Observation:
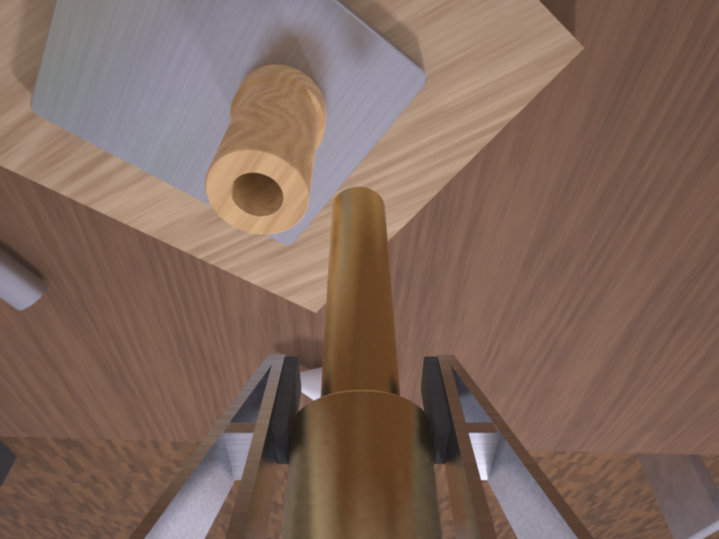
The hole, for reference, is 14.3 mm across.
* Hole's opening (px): [257, 195]
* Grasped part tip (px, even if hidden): [358, 206]
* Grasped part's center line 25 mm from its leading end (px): [359, 275]
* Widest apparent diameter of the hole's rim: 54 px
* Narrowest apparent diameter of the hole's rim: 42 px
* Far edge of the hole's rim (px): [256, 215]
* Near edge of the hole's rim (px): [258, 173]
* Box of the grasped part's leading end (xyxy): [336, 187, 380, 224]
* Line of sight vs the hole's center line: 36°
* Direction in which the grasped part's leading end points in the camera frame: [-0.01, -0.70, 0.72]
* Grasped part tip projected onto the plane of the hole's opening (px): [358, 187]
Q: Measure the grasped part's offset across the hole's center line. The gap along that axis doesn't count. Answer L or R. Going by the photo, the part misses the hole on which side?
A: R
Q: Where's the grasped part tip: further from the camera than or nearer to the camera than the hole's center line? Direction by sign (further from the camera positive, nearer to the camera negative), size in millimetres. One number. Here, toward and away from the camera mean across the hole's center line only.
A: -8.1
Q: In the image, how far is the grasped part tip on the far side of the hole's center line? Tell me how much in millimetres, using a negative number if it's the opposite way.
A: -8.1
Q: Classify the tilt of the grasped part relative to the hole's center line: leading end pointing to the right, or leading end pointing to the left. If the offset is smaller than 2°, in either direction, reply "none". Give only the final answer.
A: none
